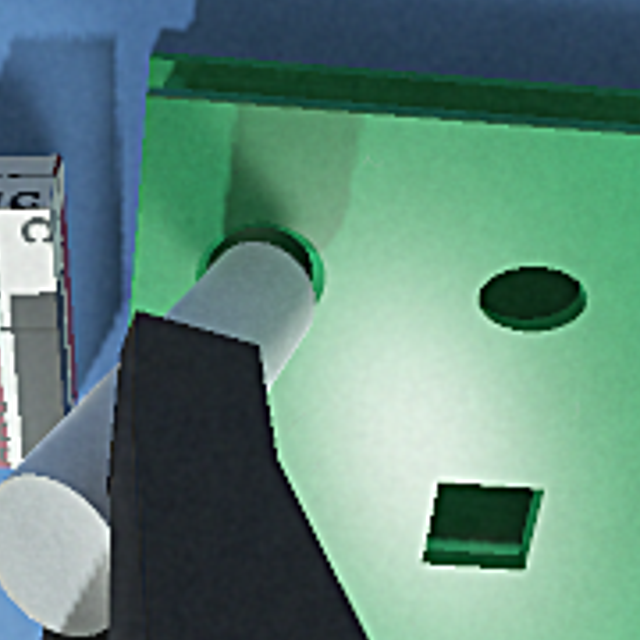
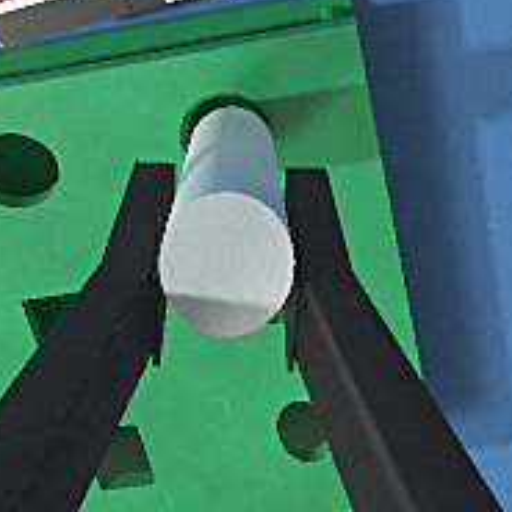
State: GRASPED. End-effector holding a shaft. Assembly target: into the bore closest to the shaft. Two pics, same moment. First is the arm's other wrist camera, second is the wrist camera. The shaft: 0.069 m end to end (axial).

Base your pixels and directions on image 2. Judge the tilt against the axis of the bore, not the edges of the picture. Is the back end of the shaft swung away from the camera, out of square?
No
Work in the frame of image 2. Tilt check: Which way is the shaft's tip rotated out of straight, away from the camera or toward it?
The tip is rotated 26° away from the camera.
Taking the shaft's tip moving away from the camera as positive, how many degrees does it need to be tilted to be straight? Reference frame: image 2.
-26°
